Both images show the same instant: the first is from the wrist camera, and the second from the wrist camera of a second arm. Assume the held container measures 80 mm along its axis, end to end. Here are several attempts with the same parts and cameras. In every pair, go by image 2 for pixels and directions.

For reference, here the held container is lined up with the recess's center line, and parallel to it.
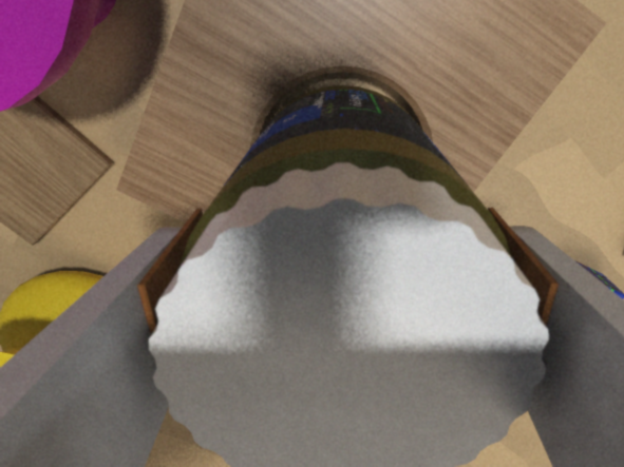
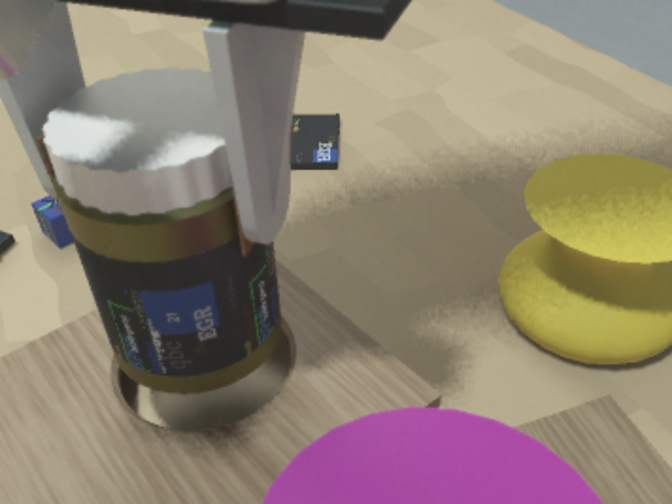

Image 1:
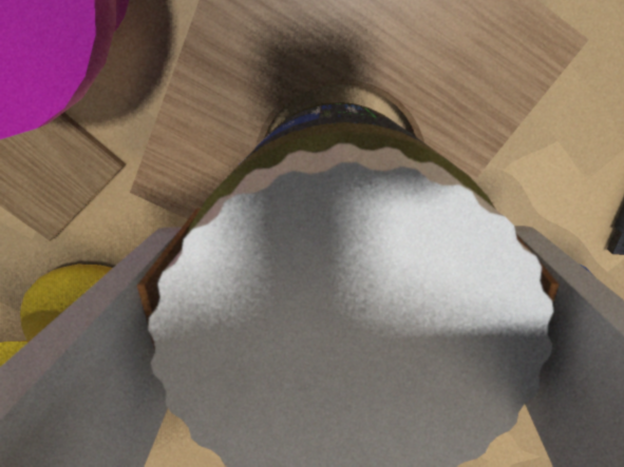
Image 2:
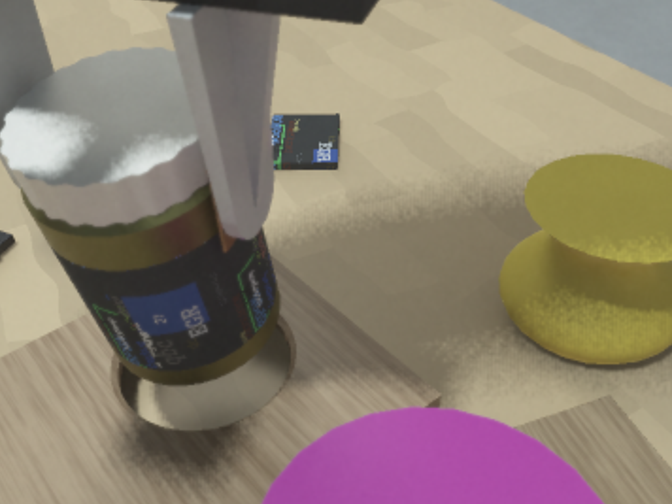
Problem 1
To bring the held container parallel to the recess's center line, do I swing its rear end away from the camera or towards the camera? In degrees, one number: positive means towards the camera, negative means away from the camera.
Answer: -6
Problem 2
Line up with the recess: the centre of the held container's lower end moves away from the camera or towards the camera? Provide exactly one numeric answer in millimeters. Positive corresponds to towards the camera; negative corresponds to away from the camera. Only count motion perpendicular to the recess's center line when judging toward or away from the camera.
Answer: -1.0
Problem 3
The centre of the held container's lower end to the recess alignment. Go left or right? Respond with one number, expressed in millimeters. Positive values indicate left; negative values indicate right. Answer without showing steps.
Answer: 0.5

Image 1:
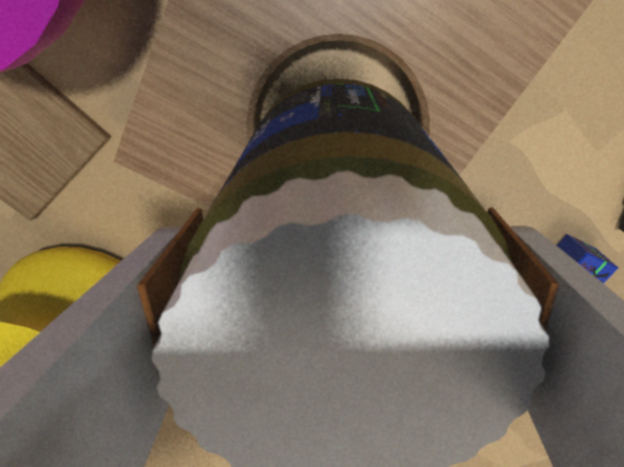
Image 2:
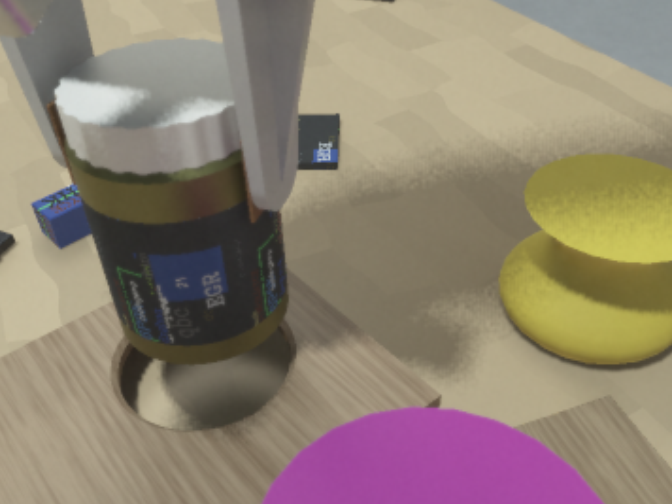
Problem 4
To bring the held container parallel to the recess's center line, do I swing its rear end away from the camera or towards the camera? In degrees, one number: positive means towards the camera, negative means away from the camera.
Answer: 2
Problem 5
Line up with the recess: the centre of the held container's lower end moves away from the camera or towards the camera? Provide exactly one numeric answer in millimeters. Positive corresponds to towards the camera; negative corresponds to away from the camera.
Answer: 5.2
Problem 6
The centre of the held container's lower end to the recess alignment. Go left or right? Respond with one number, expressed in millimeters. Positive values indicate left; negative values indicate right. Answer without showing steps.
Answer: 4.0

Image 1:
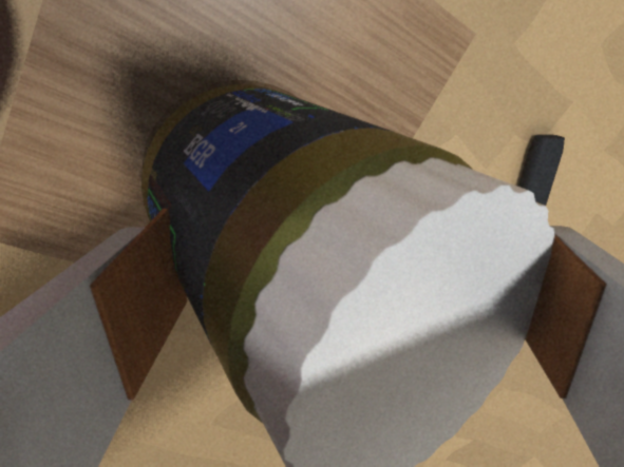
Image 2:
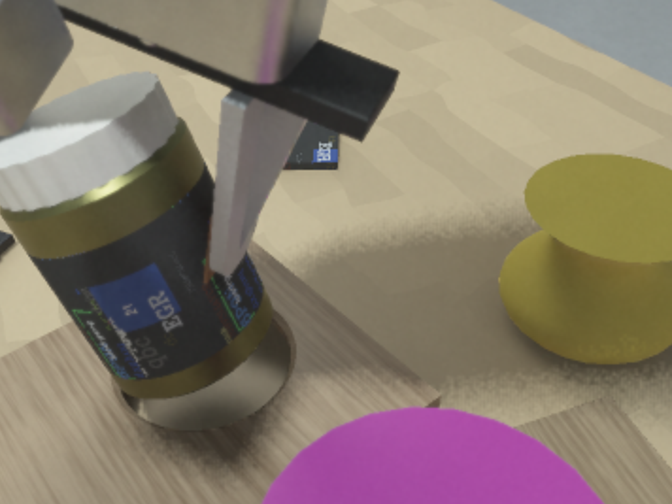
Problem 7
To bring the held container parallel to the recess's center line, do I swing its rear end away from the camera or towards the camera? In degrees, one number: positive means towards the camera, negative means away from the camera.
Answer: 12
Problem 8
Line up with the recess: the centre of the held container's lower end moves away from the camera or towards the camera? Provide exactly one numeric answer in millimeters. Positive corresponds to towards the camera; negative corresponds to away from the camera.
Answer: -4.8
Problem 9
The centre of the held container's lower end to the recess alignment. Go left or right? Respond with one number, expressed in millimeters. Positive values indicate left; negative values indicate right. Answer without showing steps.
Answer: -1.7
